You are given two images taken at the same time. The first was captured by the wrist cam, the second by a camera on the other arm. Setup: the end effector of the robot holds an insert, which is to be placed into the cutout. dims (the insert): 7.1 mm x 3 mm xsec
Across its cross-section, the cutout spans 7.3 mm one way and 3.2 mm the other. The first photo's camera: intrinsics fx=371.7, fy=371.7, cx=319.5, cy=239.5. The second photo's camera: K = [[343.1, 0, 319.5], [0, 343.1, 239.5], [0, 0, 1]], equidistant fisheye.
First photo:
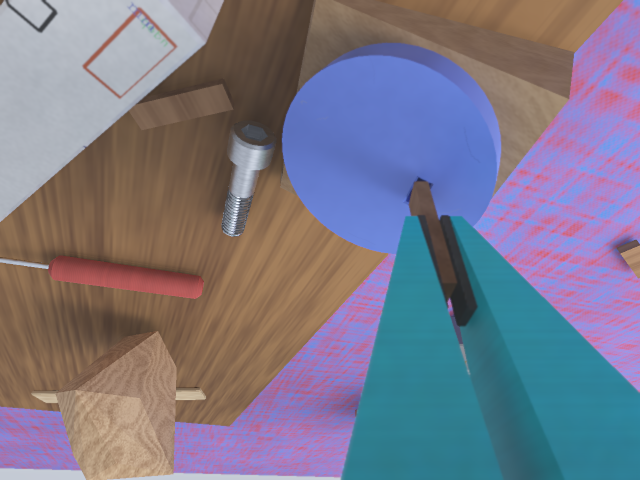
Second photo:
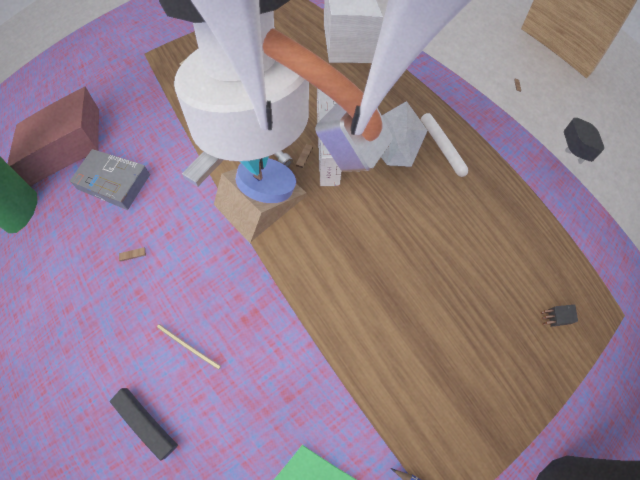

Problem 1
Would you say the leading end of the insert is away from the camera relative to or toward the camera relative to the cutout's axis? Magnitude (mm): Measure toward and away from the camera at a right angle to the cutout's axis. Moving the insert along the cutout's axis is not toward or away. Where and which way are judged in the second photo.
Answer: toward, 0.5 mm
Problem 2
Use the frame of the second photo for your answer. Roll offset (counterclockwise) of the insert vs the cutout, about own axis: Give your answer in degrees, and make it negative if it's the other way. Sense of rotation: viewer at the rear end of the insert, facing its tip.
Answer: 12.8
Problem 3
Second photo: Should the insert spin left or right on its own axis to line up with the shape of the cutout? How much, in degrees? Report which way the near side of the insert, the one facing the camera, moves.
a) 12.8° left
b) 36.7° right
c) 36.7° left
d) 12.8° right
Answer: a
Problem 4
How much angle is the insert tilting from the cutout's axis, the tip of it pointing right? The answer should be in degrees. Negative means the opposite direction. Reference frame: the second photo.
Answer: 16.2
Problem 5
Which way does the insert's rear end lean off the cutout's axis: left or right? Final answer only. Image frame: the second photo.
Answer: left
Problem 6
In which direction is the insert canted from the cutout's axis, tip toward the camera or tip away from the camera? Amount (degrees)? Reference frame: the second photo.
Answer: away, 19.6°
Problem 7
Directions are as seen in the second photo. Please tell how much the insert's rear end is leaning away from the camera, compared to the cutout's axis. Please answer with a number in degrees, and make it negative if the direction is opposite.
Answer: -19.6
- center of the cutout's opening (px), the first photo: [417, 193]
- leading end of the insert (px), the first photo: [417, 193]
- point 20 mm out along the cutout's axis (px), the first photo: [392, 249]
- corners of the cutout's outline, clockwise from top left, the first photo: [417, 178], [431, 184], [417, 207], [404, 201]
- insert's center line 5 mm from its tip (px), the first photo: [421, 209]
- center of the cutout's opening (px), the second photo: [257, 177]
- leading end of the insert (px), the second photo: [258, 177]
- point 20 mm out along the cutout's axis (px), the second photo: [263, 158]
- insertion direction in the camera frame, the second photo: [-0.34, 0.66, 0.68]
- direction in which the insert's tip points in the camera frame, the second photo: [-0.03, 0.44, 0.90]
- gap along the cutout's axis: 1.1 mm
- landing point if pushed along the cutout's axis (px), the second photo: [258, 178]
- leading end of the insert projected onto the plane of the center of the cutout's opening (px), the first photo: [419, 190]
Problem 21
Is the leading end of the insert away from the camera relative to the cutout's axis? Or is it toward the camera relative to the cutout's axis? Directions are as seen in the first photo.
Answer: toward
